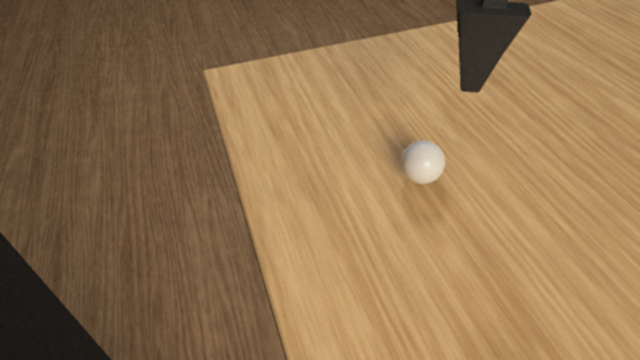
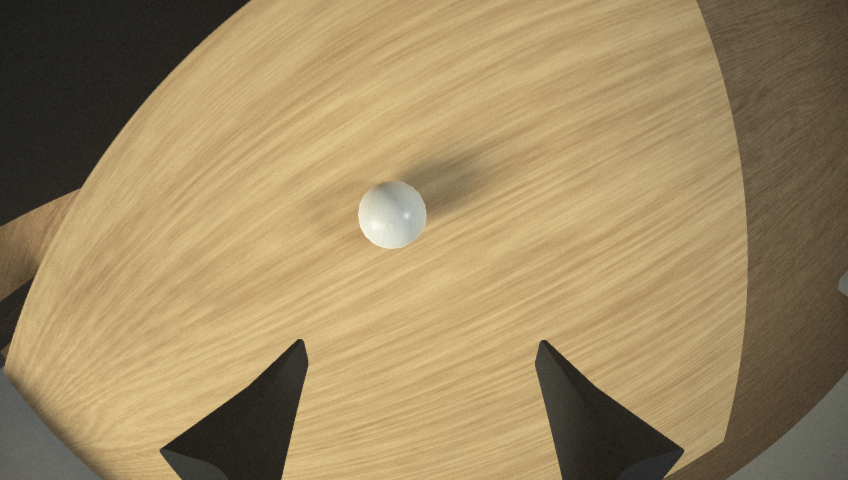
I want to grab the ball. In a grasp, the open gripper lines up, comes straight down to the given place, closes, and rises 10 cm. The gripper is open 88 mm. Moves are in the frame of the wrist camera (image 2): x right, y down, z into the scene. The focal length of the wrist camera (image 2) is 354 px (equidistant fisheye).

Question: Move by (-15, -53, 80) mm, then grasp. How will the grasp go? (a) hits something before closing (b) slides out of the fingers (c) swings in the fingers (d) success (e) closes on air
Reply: d

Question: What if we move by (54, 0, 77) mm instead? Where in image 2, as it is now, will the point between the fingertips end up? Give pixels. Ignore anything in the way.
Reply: (514, 311)

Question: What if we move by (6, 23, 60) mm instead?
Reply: (433, 360)

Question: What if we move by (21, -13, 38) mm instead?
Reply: (466, 302)

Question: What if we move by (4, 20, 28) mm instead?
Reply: (430, 376)

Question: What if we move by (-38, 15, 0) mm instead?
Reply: (323, 387)

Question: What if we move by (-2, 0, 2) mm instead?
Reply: (416, 353)

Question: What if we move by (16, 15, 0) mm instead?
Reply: (464, 392)

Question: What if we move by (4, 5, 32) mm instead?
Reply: (431, 344)
